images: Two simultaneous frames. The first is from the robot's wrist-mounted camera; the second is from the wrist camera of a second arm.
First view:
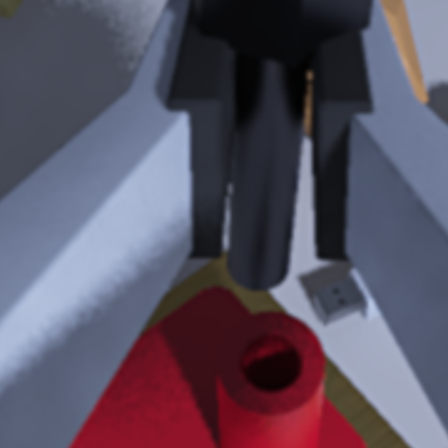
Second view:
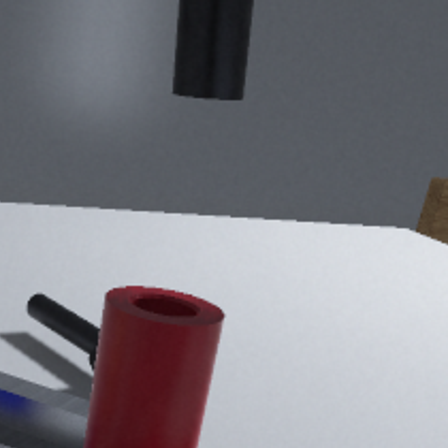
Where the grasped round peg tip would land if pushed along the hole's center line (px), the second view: (169, 309)
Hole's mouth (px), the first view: (271, 360)
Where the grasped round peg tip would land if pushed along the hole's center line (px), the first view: (257, 359)
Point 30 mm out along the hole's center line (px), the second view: (197, 117)

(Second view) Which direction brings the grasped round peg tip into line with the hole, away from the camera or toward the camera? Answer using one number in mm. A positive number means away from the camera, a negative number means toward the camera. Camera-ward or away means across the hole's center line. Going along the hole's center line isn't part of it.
2

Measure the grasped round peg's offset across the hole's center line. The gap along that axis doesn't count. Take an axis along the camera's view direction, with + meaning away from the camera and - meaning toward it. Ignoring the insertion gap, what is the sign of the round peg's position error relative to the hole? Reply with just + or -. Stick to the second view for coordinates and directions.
-
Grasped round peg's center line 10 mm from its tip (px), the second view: (214, 21)
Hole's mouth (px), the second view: (165, 304)
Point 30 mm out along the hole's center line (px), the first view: (273, 276)
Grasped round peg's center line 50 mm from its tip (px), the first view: (274, 42)

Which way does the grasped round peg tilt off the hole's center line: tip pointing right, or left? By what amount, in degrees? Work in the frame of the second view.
Right, 5 degrees
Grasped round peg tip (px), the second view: (207, 96)
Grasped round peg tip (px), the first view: (258, 264)
